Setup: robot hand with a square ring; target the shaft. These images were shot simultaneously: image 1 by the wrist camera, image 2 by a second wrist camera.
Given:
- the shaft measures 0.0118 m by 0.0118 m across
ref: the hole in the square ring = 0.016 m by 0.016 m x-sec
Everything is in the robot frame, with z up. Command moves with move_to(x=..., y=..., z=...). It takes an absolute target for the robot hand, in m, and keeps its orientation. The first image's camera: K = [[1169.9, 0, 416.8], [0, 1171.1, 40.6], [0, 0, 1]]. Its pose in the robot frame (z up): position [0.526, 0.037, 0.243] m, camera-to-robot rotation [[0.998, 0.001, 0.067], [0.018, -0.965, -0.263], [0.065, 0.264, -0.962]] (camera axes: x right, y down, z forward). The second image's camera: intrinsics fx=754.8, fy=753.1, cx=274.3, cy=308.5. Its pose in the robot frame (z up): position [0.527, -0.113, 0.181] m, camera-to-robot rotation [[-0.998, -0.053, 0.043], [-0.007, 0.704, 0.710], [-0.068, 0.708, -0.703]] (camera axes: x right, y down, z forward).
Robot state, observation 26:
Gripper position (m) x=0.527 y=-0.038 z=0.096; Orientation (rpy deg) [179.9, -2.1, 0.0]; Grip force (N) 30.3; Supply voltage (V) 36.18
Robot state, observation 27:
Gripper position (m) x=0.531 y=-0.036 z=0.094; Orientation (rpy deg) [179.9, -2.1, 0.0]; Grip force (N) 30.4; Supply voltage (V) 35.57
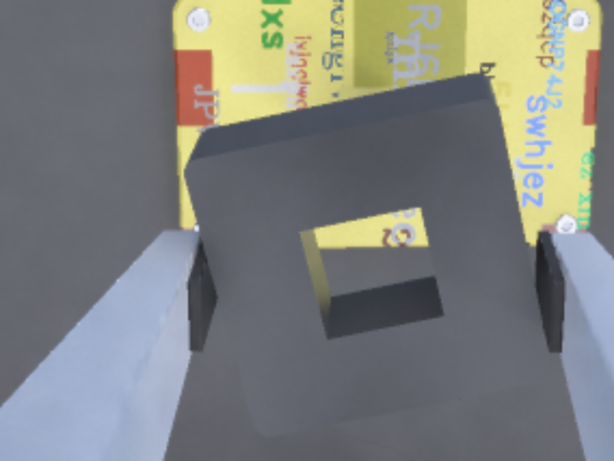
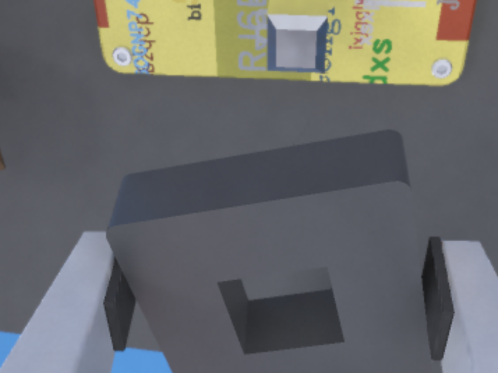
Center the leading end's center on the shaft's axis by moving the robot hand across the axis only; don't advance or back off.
move_to(x=0.532, y=-0.047, z=0.094)
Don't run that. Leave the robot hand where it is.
move_to(x=0.531, y=-0.036, z=0.094)
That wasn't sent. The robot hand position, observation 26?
x=0.527 y=-0.038 z=0.096
